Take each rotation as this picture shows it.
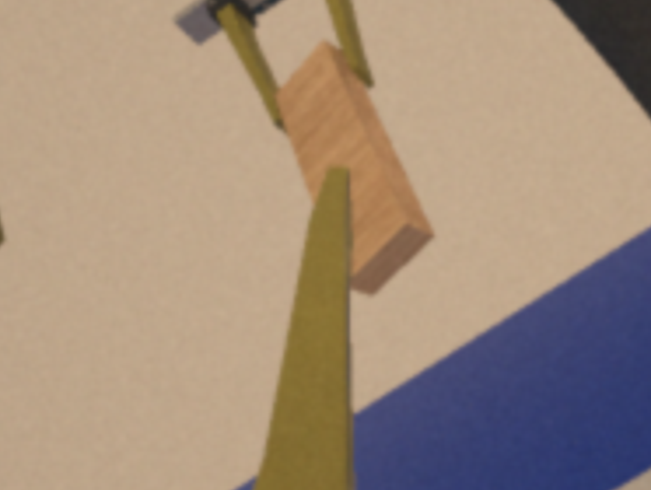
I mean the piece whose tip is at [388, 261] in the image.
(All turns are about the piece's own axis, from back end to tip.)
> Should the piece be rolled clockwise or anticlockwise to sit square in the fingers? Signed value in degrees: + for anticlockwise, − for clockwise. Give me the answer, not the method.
-16

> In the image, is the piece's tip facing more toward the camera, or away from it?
Toward
